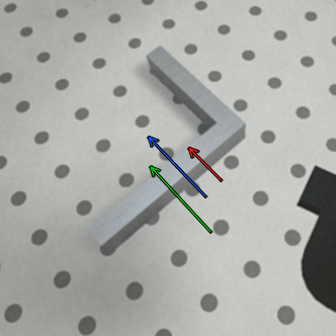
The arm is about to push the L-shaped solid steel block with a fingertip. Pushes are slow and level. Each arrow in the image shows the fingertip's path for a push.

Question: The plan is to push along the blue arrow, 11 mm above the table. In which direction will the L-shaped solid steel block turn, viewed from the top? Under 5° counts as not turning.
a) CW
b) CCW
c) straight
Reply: a
